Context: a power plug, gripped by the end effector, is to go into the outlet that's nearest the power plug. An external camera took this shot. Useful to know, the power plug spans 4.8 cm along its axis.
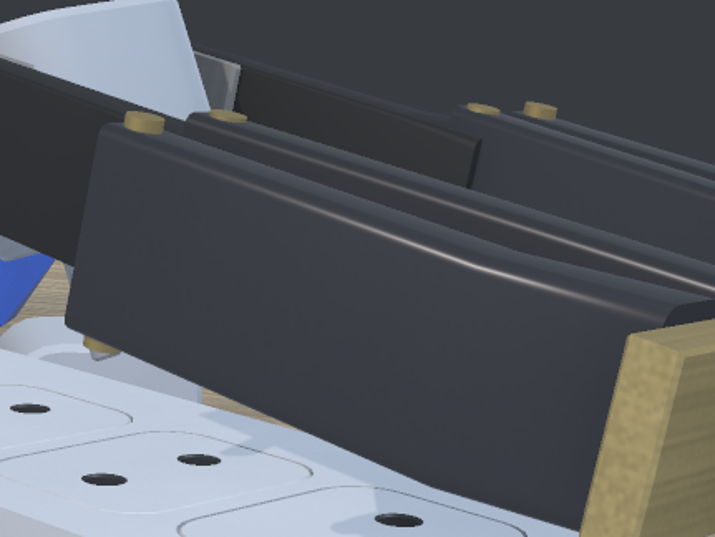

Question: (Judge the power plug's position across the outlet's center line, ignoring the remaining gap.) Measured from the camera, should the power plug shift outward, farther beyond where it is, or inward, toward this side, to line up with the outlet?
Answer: Outward
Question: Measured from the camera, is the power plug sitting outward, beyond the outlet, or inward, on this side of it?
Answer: Inward
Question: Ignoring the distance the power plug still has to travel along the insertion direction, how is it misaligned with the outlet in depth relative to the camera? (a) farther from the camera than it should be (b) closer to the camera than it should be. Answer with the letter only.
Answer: b
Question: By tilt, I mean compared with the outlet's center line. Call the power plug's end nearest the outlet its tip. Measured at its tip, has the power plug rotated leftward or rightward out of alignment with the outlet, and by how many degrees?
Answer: Rightward, 19°
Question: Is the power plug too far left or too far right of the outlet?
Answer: left
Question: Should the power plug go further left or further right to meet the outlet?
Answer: right
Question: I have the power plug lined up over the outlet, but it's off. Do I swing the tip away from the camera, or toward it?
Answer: Away from the camera.
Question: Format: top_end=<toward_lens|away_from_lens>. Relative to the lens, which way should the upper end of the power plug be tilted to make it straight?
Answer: top_end=toward_lens
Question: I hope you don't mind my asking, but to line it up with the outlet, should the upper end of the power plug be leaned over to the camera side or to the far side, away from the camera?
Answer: Camera side
